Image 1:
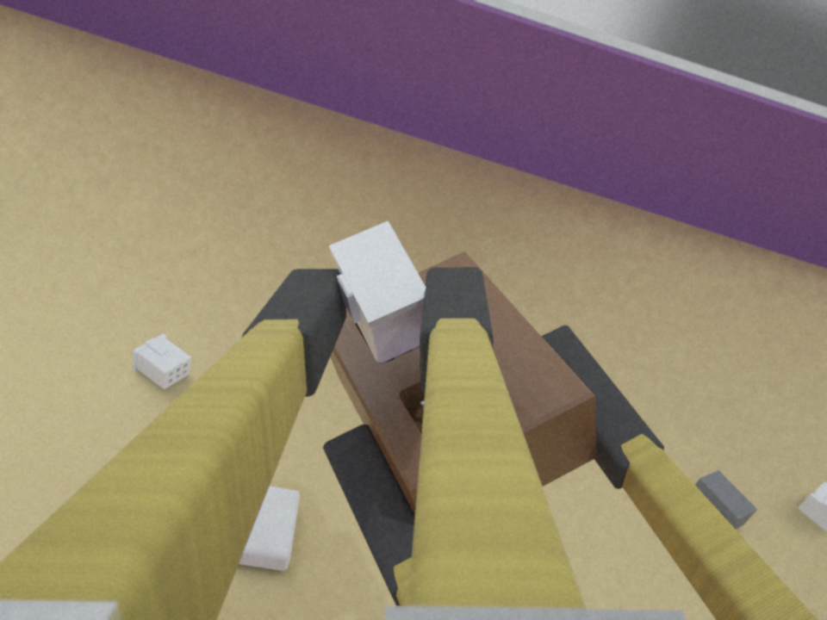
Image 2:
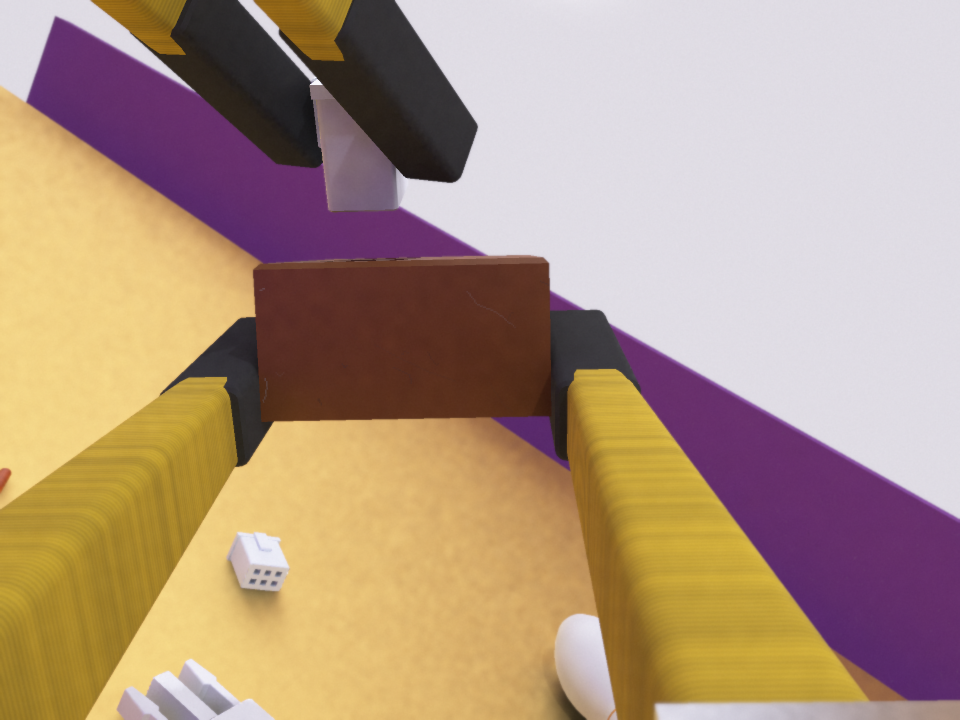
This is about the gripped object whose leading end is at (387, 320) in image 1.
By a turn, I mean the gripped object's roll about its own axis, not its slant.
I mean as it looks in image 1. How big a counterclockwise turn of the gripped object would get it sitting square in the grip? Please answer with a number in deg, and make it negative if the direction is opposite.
-27
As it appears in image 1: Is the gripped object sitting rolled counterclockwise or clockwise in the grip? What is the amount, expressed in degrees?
Counterclockwise, 27°
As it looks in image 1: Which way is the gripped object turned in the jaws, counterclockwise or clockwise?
Counterclockwise
